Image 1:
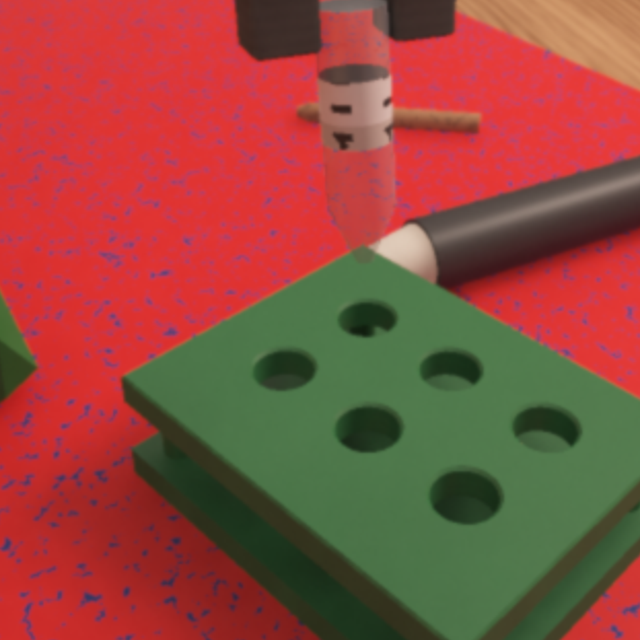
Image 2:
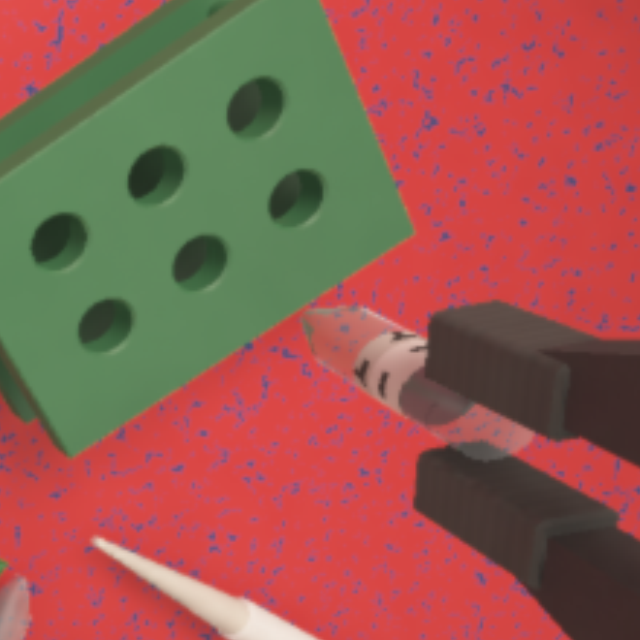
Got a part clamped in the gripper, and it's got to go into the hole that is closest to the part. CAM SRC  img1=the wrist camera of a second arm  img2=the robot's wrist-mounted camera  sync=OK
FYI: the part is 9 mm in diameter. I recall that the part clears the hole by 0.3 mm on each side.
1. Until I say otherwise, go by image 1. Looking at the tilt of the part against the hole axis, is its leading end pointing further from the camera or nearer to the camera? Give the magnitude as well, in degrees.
Nearer, 8°
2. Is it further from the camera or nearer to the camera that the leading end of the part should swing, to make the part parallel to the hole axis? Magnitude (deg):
Further, 8°
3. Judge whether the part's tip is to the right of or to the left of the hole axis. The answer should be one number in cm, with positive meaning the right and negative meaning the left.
-0.08
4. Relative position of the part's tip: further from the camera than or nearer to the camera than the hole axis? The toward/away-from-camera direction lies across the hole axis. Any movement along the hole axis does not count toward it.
Further
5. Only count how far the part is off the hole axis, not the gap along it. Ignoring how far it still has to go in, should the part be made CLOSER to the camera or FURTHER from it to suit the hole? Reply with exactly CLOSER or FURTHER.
CLOSER
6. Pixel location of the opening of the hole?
[367, 426]
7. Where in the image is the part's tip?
[364, 260]
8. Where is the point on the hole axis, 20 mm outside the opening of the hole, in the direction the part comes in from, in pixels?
[369, 317]
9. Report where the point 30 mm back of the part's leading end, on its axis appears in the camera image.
[351, 39]
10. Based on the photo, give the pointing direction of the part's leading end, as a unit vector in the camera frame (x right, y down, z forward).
[0.04, 0.91, 0.40]
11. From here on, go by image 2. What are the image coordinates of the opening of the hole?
[201, 264]
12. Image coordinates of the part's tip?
[308, 316]
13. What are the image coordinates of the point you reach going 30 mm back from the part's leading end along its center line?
[467, 407]
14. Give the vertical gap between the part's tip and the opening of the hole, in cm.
2.72 cm
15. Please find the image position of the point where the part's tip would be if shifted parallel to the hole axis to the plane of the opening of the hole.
[183, 266]
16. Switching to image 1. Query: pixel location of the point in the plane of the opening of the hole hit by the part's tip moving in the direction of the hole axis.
[362, 411]
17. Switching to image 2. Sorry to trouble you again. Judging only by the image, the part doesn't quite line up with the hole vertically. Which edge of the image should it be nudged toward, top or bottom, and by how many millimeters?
Top, 1.4 mm
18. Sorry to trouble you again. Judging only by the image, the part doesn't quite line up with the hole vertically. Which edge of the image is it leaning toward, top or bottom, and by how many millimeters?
Bottom, 1.4 mm
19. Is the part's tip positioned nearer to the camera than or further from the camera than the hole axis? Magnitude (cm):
Nearer, 0.29 cm
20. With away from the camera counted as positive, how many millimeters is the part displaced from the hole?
-2.9 mm
